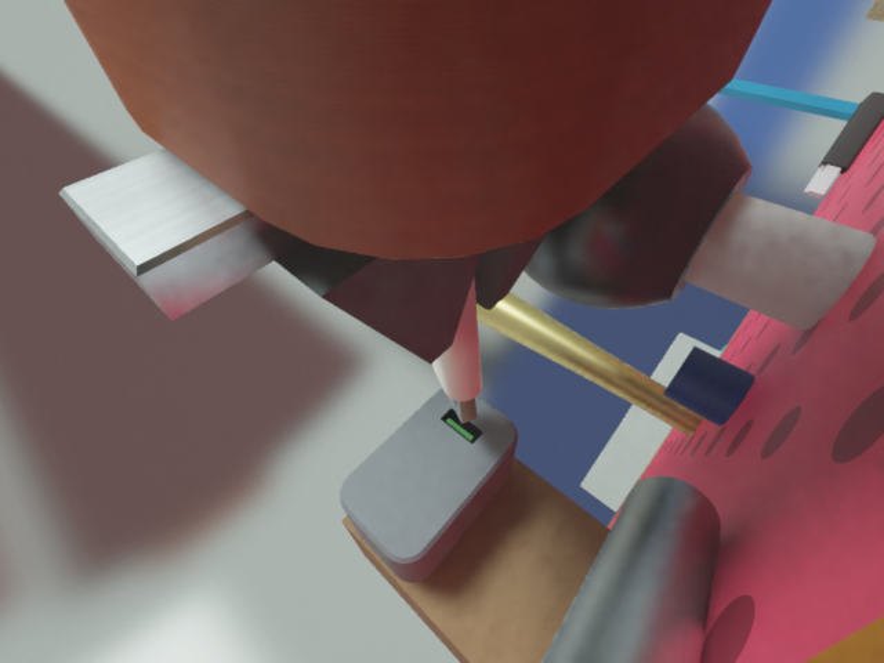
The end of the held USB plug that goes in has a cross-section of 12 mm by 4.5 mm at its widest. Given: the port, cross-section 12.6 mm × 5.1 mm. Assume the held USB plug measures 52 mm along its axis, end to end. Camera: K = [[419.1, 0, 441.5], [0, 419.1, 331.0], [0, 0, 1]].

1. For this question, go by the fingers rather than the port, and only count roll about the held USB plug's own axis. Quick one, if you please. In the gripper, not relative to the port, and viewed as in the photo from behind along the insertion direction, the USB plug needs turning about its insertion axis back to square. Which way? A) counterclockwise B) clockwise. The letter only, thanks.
A

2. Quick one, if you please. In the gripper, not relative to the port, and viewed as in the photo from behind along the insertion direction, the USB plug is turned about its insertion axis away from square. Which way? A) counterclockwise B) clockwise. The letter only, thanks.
B

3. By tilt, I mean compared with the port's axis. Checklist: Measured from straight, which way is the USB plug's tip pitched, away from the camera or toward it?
The tip is pitched 4° toward the camera.

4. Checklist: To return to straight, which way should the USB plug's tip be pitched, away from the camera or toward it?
The tip should be pitched 4° away from the camera.

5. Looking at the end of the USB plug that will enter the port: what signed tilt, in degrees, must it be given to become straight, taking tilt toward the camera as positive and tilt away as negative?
-4°

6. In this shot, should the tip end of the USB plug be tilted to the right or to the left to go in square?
It should be tilted to the left.

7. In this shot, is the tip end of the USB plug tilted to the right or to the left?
It's tilted to the right.

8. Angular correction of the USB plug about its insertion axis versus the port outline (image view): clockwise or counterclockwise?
counterclockwise
